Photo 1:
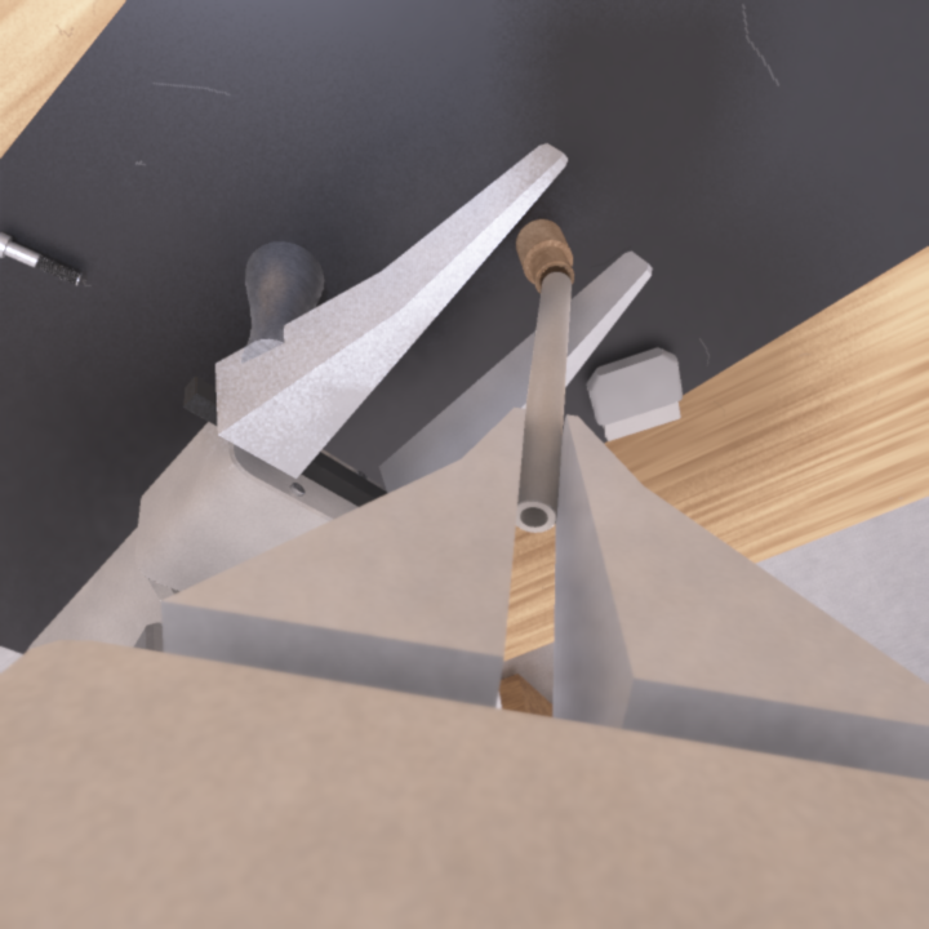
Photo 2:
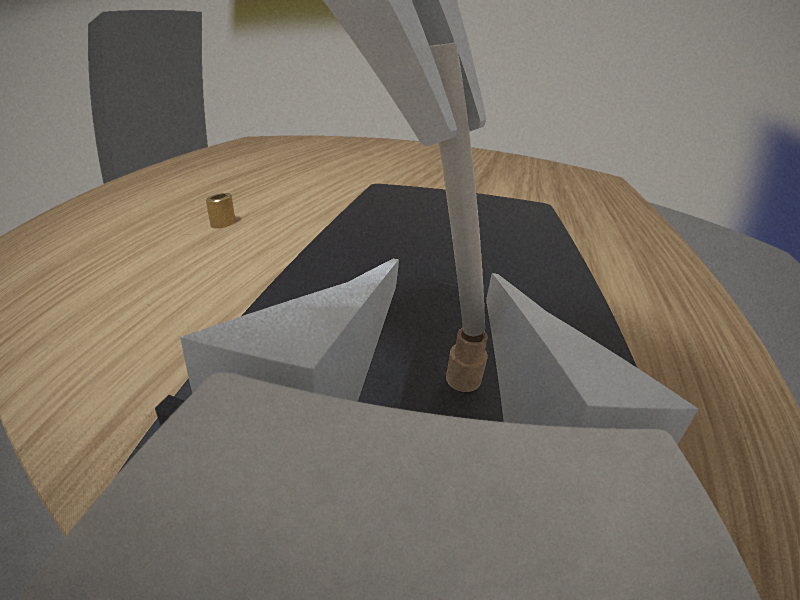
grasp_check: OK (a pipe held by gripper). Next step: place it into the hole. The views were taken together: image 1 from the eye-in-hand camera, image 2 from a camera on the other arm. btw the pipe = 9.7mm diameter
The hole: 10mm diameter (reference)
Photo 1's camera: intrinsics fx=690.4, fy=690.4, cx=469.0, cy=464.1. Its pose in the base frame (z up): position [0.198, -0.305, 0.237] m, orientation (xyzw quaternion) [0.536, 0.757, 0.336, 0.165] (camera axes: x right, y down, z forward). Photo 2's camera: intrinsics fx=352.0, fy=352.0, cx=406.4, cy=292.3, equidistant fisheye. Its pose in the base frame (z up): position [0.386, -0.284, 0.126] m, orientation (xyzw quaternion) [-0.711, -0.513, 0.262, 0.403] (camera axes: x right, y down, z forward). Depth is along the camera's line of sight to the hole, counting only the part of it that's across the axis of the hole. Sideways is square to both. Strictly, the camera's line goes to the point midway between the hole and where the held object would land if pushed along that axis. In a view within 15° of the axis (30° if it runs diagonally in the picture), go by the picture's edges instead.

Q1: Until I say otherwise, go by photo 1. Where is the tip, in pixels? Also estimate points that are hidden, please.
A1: (556, 285)

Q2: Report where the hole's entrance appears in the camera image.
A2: (554, 280)

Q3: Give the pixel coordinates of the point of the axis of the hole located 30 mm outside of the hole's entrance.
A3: (574, 328)

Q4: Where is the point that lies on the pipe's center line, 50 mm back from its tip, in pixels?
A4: (548, 366)

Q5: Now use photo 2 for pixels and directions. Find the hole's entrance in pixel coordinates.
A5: (472, 334)

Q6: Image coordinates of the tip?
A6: (474, 327)

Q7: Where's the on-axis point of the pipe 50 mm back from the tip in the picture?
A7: (464, 226)

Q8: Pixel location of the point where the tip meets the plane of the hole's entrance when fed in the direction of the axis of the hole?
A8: (472, 334)

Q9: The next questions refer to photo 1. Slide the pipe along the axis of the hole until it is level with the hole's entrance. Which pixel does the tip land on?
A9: (554, 280)

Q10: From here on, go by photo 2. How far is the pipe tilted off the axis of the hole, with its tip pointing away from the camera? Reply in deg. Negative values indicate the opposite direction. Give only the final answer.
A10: 10

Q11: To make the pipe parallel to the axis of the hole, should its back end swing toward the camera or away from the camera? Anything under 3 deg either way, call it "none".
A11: Away

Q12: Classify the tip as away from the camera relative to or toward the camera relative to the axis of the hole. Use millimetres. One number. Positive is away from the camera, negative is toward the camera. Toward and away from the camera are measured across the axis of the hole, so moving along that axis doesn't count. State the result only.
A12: -0.1

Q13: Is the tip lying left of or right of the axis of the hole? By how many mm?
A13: 0.0 mm

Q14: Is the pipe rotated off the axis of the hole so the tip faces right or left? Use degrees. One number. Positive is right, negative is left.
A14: 10

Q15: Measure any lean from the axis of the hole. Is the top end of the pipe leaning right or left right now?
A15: Left
